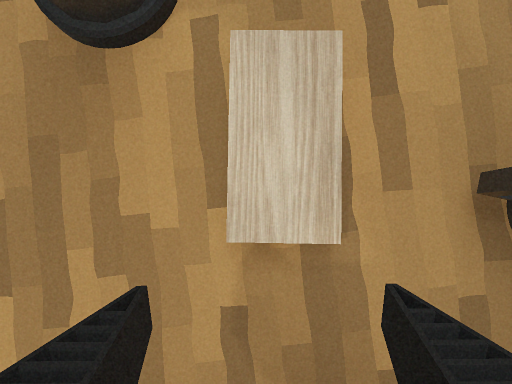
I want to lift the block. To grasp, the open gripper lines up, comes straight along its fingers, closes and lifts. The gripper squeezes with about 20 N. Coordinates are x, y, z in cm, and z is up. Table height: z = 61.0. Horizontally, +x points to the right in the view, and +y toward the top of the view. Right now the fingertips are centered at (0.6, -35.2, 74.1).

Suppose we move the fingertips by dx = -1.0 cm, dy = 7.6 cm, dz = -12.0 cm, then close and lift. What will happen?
A finger hits the block on the way in.
